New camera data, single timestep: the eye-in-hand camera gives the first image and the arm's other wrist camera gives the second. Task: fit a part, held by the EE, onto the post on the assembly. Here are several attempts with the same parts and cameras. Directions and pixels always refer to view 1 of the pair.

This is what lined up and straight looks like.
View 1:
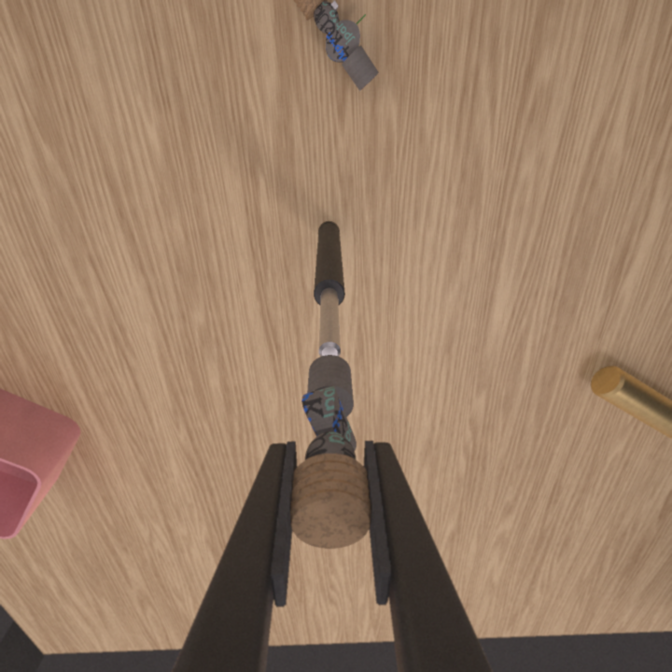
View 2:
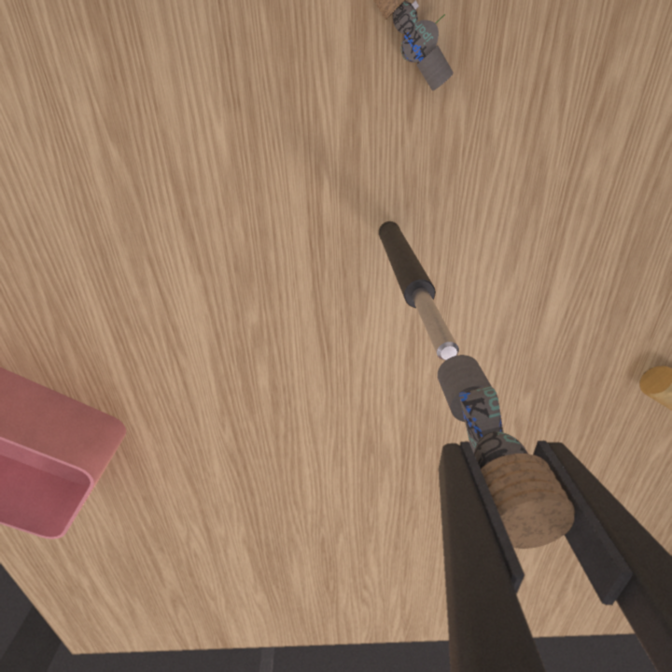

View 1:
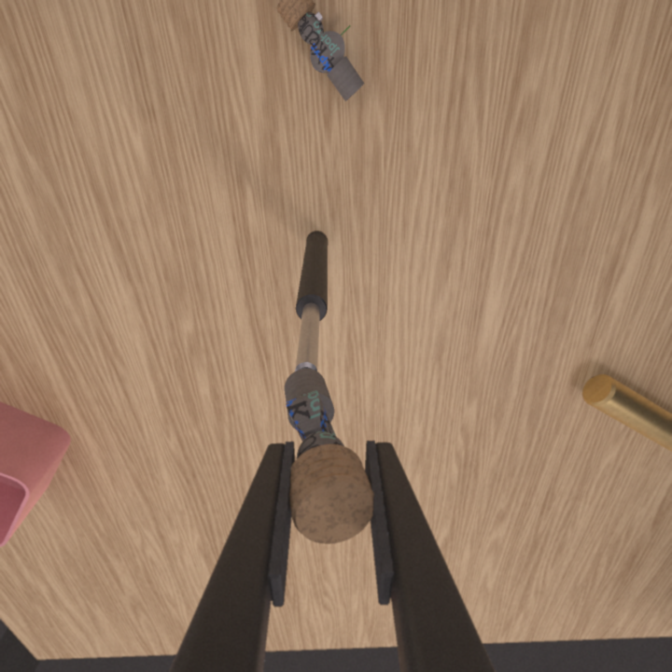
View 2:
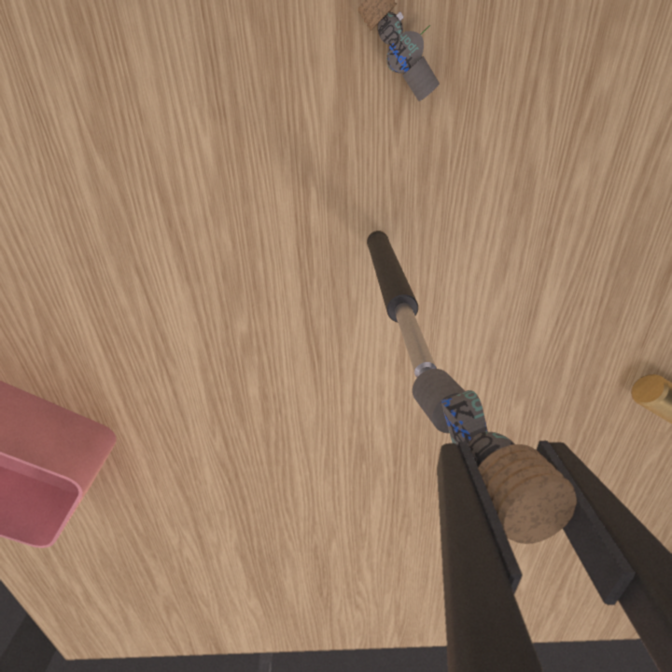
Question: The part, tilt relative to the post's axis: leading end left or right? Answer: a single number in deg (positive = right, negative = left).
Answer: -8.7
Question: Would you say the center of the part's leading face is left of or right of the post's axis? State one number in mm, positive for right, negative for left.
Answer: 0.0
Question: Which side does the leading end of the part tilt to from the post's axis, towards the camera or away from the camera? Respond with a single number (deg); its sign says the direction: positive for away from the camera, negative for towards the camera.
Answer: 9.7
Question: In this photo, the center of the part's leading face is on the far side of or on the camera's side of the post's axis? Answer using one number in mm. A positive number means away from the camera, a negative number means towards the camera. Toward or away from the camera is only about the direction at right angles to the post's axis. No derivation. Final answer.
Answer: 0.0
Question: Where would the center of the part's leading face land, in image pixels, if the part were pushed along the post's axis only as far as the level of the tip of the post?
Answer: (306, 373)

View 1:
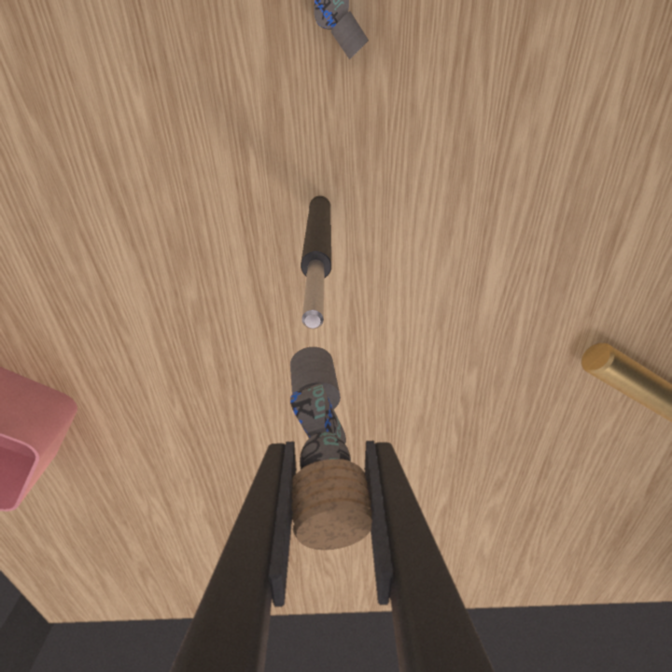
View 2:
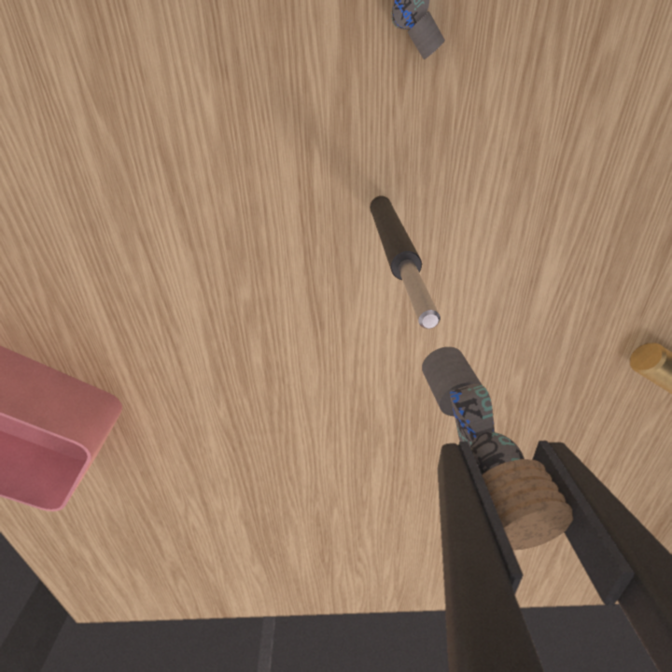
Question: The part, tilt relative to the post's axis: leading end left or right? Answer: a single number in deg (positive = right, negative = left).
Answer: -7.3
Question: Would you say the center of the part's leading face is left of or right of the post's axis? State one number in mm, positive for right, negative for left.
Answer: 0.5
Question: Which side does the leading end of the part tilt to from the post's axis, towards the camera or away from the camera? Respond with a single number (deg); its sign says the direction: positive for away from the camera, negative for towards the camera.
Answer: -3.4
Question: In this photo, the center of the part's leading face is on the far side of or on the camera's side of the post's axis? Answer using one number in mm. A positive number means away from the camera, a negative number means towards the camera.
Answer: 3.8
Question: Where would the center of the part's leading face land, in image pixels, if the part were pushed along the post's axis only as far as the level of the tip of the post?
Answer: (313, 331)
